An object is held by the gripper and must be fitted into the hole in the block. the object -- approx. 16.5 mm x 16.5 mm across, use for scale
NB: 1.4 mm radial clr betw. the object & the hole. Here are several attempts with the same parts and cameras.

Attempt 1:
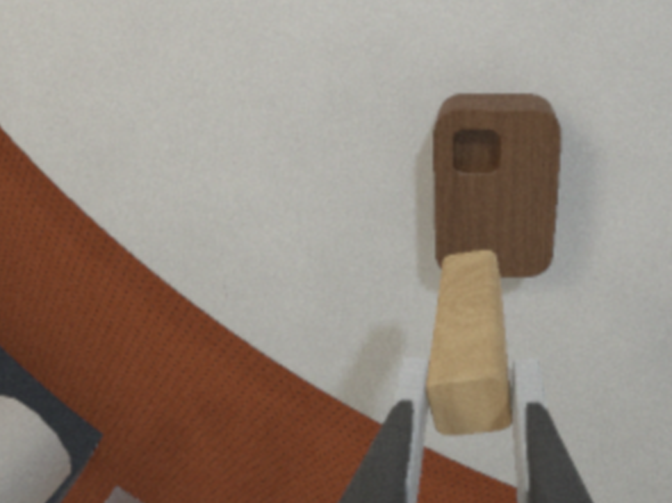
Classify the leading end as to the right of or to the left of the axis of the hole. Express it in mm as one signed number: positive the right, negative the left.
0.8
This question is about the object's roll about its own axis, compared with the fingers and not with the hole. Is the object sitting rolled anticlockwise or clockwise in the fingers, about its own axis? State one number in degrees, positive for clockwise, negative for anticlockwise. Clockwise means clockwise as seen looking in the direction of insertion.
-10
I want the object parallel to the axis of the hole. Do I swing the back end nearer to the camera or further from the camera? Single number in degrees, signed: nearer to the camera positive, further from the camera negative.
-7
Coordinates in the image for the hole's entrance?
(476, 152)

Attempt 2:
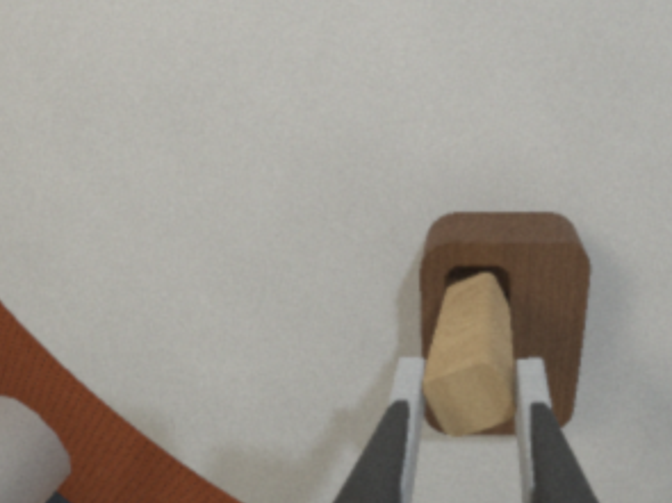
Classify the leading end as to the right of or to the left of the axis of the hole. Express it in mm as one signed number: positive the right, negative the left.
0.0
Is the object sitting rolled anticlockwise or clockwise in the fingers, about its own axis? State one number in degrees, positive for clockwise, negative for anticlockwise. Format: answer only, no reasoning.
-24
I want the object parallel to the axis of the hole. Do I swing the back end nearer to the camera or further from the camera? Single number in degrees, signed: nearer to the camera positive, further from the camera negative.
-10
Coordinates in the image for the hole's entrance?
(477, 294)

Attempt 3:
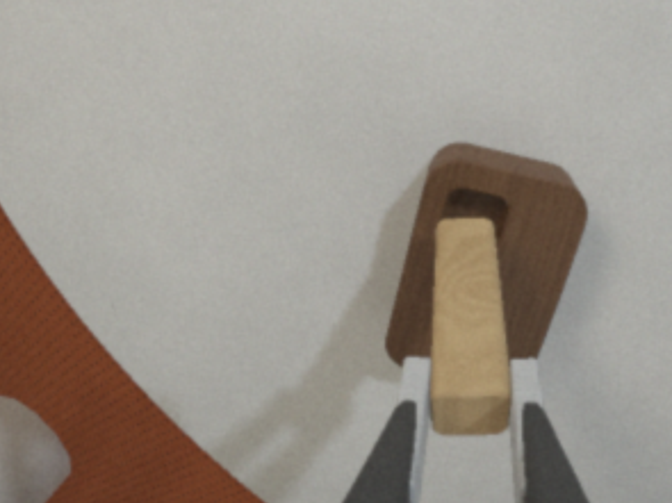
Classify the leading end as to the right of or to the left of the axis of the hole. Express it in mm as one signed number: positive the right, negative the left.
-2.7
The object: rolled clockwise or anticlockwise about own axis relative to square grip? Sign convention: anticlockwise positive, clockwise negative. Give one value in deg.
0
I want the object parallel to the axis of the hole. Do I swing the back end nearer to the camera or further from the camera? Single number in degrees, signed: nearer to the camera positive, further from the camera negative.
14
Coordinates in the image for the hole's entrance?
(473, 221)

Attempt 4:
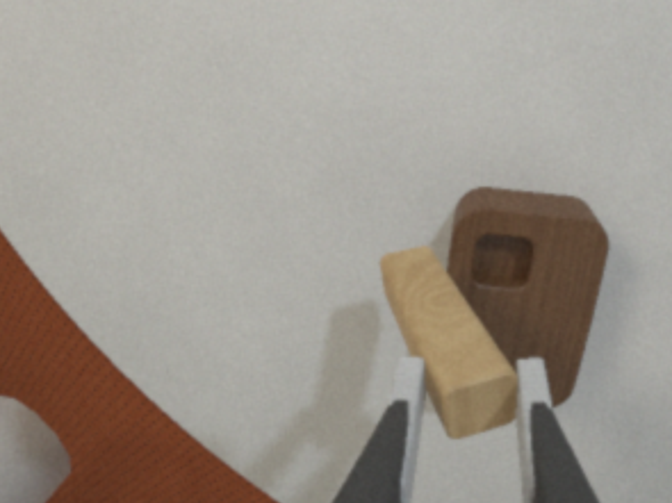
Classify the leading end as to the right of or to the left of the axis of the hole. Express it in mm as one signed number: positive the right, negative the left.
-29.6
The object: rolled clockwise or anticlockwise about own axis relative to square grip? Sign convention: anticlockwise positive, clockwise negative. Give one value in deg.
5
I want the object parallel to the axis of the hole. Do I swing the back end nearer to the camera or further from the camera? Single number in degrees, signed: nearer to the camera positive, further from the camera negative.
3
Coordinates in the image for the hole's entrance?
(502, 262)
